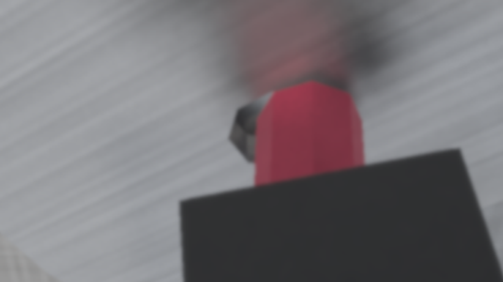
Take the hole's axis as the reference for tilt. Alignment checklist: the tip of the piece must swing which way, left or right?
left
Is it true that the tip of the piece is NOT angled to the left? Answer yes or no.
yes
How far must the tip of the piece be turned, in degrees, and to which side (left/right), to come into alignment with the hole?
5 degrees, left
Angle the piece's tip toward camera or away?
away
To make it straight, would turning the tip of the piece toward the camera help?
No
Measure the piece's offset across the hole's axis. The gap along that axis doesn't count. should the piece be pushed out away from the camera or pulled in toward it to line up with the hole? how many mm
pushed out away from the camera, 1.7 mm
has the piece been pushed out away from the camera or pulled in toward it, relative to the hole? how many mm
pulled in toward the camera, 1.7 mm
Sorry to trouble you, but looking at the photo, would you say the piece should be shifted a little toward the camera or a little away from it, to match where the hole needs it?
away
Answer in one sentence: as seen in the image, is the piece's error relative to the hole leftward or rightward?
Its error is rightward.
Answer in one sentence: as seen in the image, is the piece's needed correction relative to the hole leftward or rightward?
Its needed correction is leftward.
